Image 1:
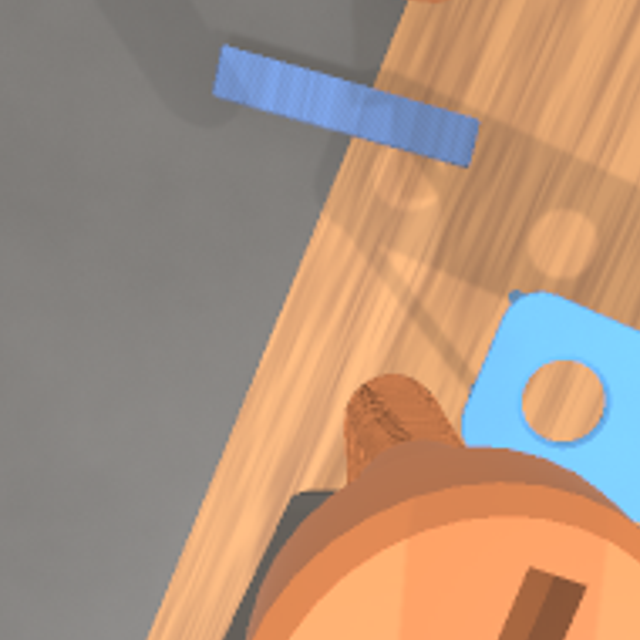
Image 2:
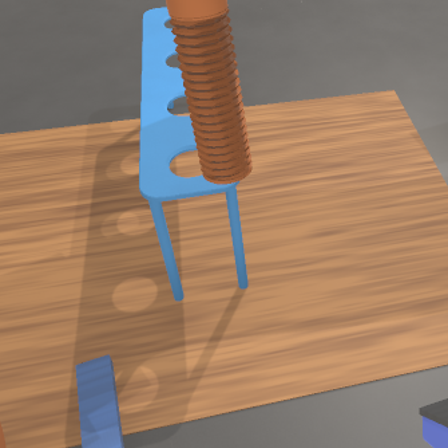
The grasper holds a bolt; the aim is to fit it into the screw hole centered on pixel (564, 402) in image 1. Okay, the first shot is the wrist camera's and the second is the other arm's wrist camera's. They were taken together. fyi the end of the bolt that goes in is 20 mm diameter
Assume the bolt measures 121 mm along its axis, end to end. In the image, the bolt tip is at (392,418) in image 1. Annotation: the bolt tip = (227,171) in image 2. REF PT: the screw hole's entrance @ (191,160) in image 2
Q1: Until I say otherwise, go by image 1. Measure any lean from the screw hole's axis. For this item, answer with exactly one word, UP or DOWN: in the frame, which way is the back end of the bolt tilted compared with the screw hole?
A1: DOWN

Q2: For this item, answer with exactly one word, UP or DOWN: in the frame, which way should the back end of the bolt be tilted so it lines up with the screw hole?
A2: UP

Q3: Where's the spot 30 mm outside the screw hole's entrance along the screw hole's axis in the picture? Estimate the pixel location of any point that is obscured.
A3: (579,425)

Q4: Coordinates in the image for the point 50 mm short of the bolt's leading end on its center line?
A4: (412,481)

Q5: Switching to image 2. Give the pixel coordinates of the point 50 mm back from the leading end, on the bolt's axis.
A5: (205,49)

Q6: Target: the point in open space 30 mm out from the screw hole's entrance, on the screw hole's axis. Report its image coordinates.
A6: (181,106)

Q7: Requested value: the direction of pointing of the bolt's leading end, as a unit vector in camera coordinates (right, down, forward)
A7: [0.04, 0.85, 0.53]

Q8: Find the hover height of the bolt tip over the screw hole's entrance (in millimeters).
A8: 22 mm

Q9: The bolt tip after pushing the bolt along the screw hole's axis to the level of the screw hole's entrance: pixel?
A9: (233,210)

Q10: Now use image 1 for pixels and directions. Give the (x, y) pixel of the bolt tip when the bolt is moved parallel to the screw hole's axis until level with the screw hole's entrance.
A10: (400,402)
